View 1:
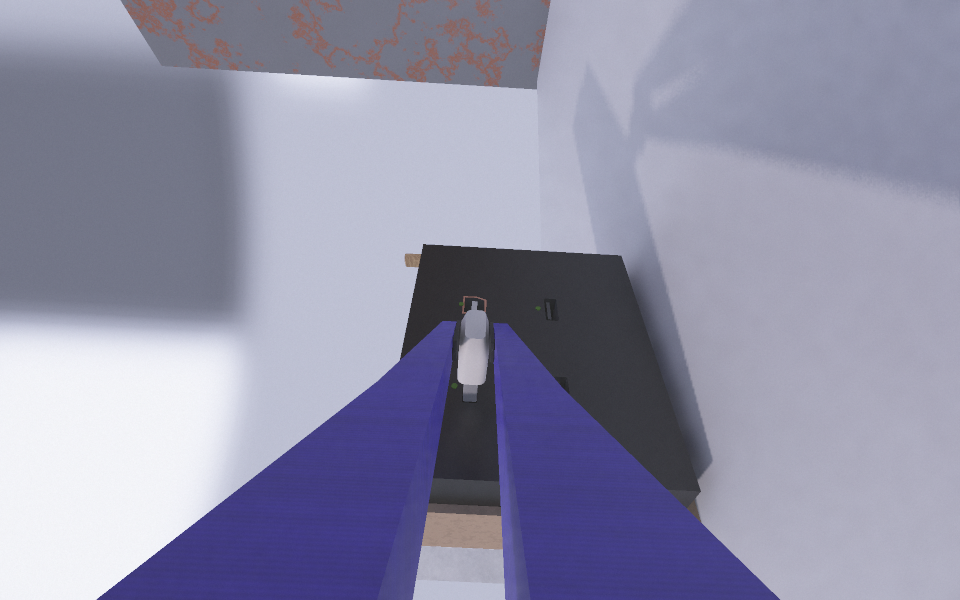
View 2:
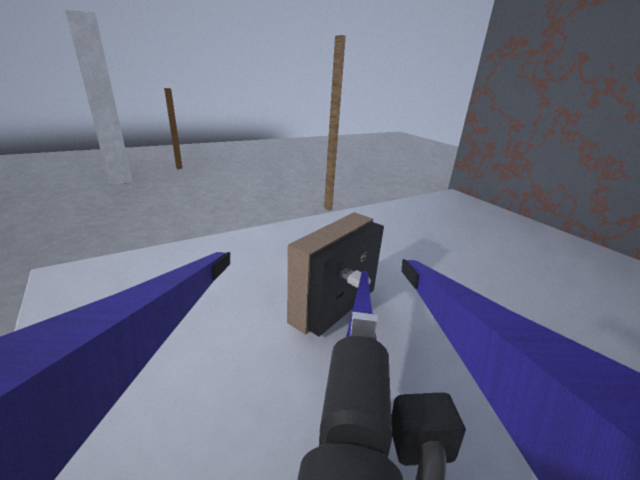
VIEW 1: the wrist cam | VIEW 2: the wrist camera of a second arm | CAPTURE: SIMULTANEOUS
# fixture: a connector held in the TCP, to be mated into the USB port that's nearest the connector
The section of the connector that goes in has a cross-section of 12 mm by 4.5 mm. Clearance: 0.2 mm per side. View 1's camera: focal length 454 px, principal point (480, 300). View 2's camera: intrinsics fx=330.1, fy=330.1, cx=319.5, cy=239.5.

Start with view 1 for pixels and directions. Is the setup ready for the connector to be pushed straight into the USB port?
Yes. It's lined up and straight, so push it straight in.
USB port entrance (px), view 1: (470, 387)
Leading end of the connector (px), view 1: (470, 386)
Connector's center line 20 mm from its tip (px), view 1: (473, 347)
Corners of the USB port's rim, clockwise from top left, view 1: (463, 371), (478, 372), (477, 403), (461, 402)
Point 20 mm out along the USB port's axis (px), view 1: (472, 347)
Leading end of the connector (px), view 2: (342, 271)
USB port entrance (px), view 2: (342, 271)
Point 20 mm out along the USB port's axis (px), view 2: (358, 279)
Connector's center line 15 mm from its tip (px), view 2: (354, 277)
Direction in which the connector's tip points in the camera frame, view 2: [-0.77, -0.35, 0.54]
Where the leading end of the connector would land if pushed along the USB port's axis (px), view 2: (342, 271)
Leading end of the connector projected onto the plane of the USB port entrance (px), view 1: (470, 387)
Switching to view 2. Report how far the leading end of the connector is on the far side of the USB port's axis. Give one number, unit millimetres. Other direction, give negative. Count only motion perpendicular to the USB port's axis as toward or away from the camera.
0
